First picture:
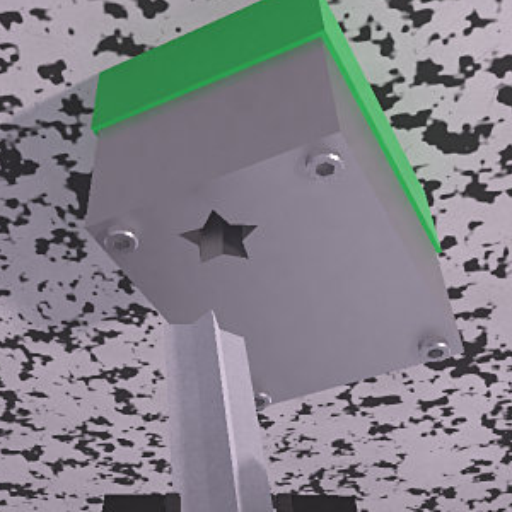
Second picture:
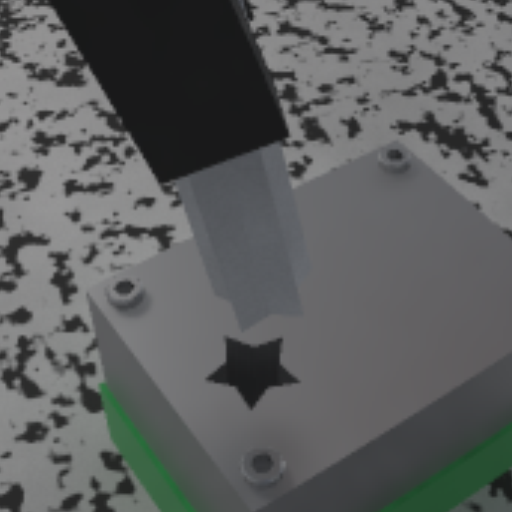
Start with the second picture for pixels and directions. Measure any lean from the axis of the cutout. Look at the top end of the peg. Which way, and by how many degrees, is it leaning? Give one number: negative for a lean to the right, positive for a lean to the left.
+12°
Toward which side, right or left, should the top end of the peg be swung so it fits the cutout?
right
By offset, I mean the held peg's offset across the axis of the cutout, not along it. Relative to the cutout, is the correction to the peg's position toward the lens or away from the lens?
Away from the lens
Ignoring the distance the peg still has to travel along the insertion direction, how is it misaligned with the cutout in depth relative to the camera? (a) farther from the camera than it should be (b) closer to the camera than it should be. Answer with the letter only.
b
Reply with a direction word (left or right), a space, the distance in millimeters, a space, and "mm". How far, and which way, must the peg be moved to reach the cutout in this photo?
left 2 mm
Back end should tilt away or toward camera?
toward
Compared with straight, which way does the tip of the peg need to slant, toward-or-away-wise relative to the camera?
Away from the camera
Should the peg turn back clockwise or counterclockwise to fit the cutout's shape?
counterclockwise
